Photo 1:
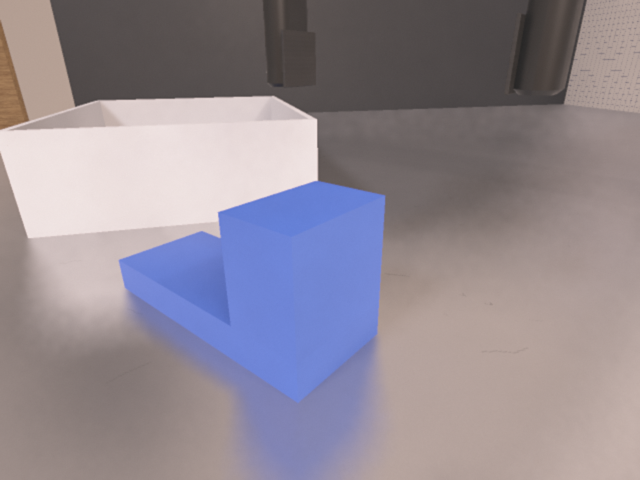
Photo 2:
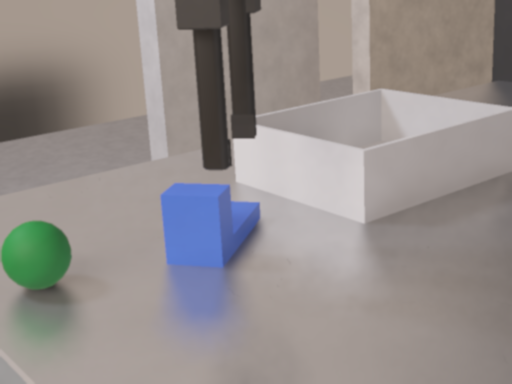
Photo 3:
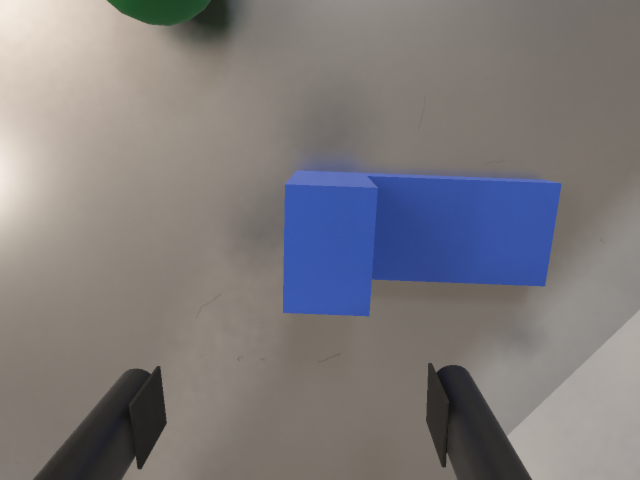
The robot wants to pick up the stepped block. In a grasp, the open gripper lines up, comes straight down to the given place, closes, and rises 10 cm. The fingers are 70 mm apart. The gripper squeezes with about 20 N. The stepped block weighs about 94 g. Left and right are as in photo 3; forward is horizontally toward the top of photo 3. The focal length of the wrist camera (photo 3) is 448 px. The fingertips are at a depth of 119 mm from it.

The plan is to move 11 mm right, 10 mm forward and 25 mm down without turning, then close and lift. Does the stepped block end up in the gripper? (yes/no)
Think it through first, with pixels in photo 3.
Open fingertips: (225, 321) and (447, 318)
Their height above the table: 56 mm
Way in: clear.
Between the pads: nothing. They close 5 mm short of it.
Answer: no

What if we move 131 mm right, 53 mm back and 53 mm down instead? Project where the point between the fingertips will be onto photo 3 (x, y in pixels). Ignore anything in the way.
(630, 440)

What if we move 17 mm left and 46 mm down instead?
(258, 322)

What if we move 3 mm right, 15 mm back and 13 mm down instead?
(307, 413)

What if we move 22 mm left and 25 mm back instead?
(217, 473)

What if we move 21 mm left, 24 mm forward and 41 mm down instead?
(241, 264)

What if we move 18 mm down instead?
(298, 360)
